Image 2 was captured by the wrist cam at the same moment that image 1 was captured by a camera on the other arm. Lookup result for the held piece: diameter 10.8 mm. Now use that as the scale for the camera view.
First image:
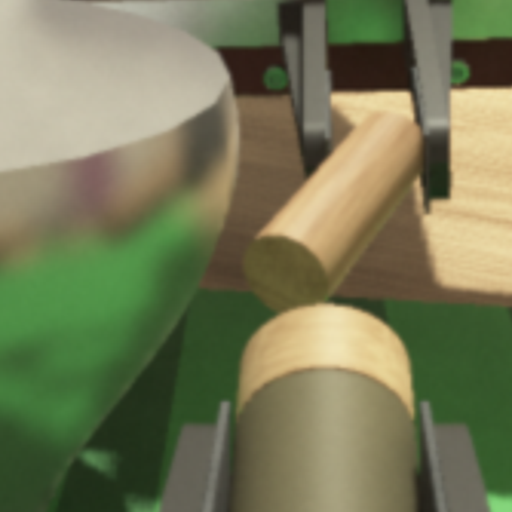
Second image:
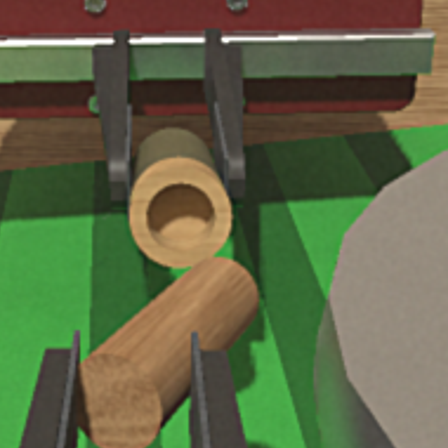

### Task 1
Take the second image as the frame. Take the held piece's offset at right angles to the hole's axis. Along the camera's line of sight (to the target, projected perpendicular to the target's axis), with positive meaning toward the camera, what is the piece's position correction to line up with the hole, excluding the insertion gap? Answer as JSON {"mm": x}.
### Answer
{"mm": 6.1}

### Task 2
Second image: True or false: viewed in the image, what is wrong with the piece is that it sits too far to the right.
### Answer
True

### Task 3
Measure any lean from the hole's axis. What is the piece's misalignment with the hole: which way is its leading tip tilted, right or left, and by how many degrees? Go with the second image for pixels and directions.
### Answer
Right, 24.0 degrees
